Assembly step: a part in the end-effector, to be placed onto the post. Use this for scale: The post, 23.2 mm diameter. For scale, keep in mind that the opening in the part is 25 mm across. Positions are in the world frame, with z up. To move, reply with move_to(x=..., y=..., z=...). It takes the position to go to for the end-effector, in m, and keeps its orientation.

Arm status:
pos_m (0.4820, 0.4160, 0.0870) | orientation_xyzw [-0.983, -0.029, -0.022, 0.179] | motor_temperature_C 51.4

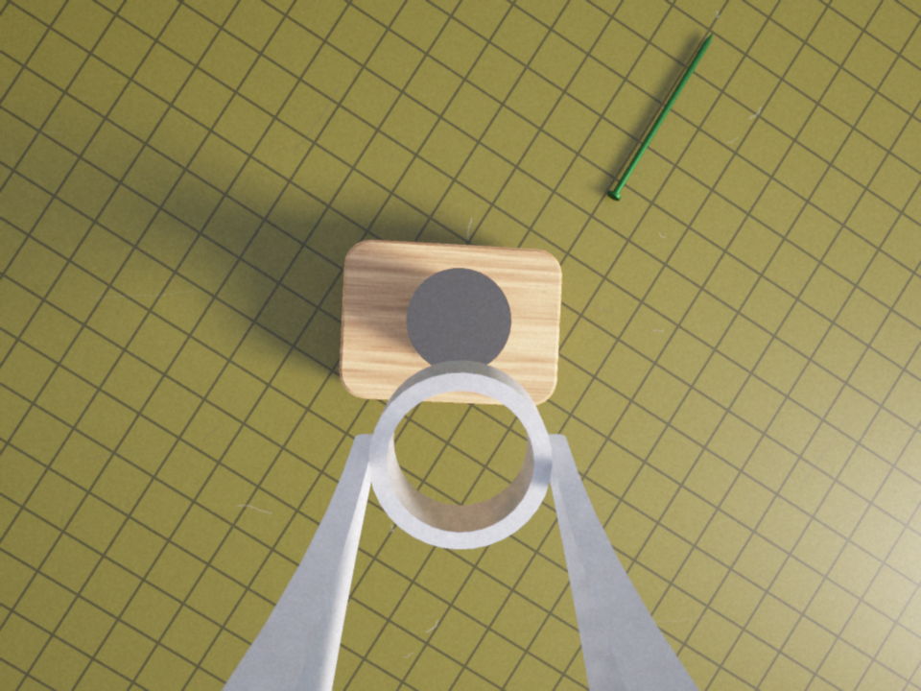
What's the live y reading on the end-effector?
0.4160 m
